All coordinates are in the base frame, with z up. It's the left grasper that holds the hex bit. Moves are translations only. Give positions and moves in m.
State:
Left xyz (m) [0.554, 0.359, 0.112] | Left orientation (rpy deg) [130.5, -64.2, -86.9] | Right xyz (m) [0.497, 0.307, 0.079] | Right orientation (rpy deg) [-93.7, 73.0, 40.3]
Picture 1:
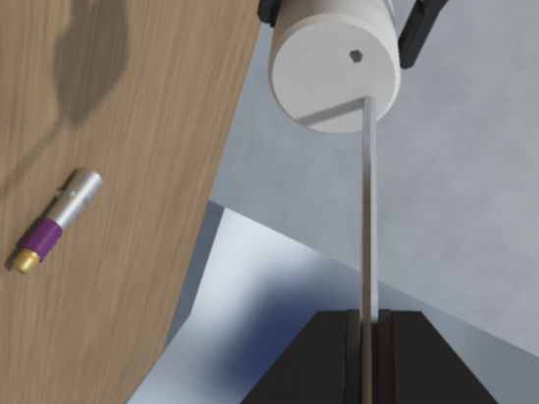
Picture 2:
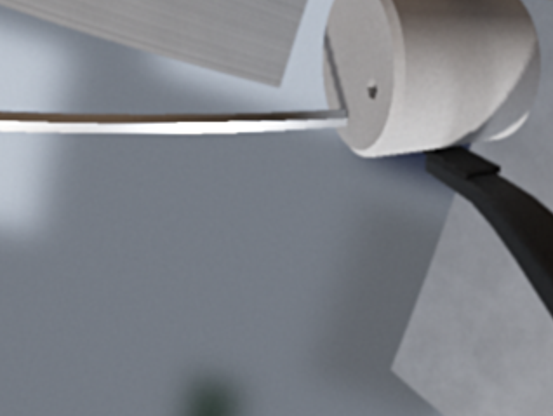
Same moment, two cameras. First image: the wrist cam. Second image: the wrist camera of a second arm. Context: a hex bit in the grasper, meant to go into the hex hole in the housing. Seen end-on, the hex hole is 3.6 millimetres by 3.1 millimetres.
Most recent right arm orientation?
[-93.7, 73.0, 40.3]
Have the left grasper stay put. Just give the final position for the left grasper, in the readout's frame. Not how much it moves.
[0.554, 0.359, 0.112]
